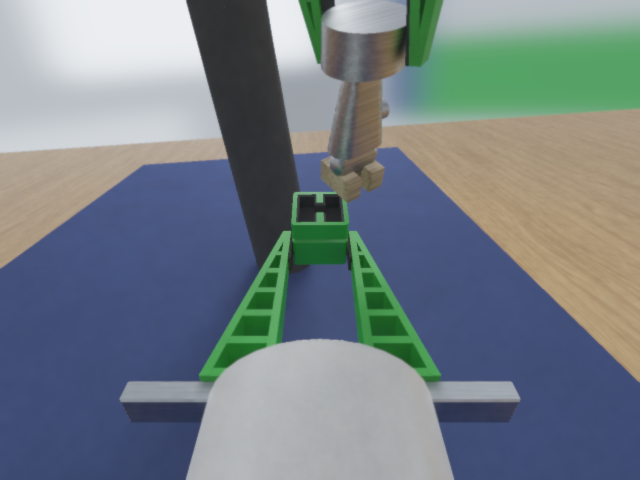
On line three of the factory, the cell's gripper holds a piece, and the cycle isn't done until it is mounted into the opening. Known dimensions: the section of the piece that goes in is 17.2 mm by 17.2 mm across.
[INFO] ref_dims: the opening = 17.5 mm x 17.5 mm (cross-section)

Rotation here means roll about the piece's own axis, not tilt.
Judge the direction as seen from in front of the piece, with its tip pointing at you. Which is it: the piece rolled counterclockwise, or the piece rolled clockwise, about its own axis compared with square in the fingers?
counterclockwise
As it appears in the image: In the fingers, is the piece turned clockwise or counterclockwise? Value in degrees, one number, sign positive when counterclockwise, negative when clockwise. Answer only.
-26
